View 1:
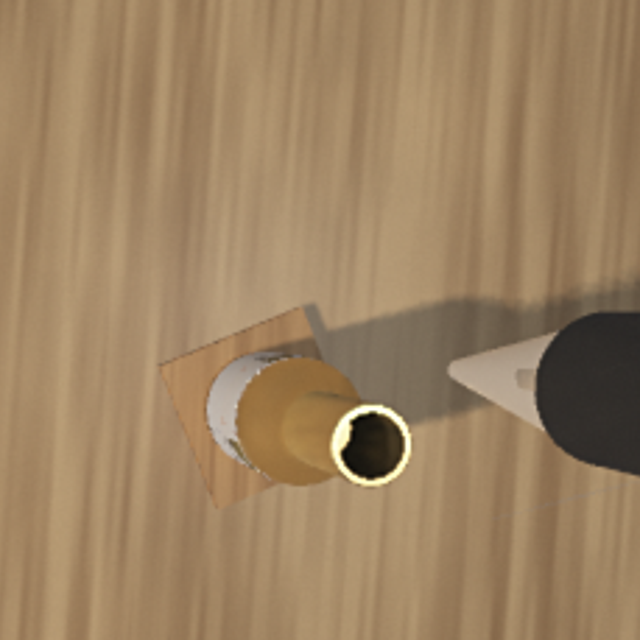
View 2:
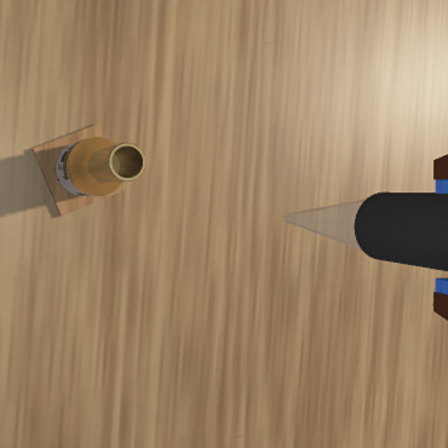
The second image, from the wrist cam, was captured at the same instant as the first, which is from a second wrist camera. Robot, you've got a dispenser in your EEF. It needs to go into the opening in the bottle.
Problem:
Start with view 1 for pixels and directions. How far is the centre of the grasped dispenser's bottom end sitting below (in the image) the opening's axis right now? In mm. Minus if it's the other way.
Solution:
-16.8
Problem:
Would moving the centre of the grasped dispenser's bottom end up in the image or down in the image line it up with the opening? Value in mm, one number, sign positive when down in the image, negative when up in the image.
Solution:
16.8
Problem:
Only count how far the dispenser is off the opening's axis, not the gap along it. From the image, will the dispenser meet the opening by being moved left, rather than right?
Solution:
No
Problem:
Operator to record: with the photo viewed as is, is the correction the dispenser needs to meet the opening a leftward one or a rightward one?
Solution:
Rightward
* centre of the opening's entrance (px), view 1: (371, 445)
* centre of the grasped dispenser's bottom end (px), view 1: (458, 370)
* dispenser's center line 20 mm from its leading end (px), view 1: (531, 379)
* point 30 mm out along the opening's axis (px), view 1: (428, 464)
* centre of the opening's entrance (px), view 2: (127, 162)
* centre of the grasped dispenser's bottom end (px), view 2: (288, 217)
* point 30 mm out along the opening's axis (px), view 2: (151, 158)
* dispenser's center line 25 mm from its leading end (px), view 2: (348, 223)
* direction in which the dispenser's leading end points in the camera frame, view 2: [-0.35, -0.03, 0.94]
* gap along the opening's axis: 89.6 mm
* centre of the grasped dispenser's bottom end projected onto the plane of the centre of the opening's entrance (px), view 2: (170, 207)
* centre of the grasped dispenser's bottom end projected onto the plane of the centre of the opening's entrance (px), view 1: (276, 347)
